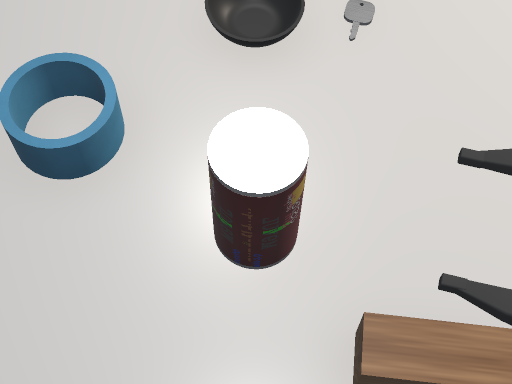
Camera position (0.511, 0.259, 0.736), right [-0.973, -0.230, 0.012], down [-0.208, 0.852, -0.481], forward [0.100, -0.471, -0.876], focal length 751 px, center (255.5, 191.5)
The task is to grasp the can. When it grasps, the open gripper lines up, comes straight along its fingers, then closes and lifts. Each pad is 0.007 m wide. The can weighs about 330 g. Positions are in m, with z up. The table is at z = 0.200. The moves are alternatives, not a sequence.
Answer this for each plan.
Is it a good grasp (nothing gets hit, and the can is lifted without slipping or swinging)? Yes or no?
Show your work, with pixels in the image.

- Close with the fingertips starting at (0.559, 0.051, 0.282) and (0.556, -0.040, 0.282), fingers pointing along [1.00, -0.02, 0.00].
Open fingertips: (250, 239) and (282, 129)
Their height above the table: 0.082 m
Way in: clear.
The fingers overlap it by 0.026 m from their tips.
Width at the pads: 0.063 m
Once gripped, the pads press on it about 15° from head-on.
Weight: about 330 g
Center of mass: (256, 193)
The pads can hold that.
Answer: Yes

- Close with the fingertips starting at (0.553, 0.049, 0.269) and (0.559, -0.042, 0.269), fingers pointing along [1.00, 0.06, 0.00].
Open fingertips: (258, 246) and (279, 136)
Their height above the table: 0.069 m
Way in: clear.
The fingers overlap it by 0.024 m from their tips.
Width at the pads: 0.062 m
Once gripped, the pads press on it about 15° from head-on.
Weight: about 330 g
Center of mass: (256, 193)
The pads can hold that.
Answer: Yes
